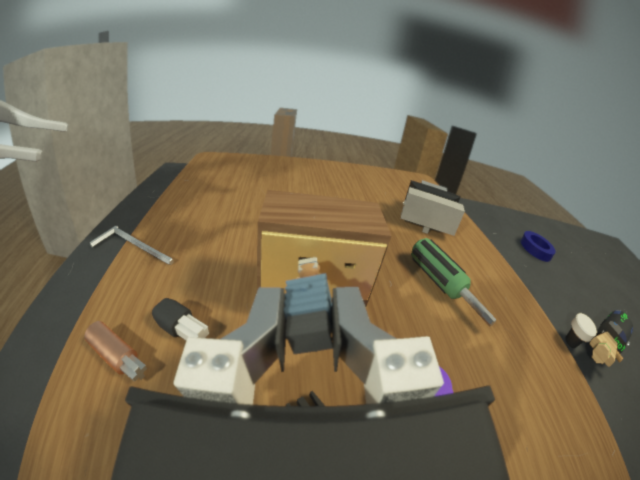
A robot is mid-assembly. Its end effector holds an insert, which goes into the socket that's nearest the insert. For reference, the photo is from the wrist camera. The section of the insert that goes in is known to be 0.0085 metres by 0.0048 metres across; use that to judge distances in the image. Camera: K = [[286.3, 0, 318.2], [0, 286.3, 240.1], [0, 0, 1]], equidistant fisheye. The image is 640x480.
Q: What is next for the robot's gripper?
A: Tilt the insert's tail end 7 degrees away from the viewer, pivoting on its leading end. Roll it 19 degrees clockwise, as seen from its tail end. Move the insert 0.7 mm to the left and 6.3 mm away from the viewer. Then push it straight in.
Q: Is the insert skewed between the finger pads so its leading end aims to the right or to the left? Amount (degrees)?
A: left, 1 degree
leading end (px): (308, 262)
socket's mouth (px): (307, 261)
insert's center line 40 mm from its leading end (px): (309, 325)
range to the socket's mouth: 14.2 cm
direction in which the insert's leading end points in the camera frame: [-0.04, -0.48, 0.88]
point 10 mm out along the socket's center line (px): (307, 275)
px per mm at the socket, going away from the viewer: 1.6
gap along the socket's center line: 8.3 mm
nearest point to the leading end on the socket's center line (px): (307, 273)
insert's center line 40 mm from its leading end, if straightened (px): (307, 333)
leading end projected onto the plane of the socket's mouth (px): (308, 251)
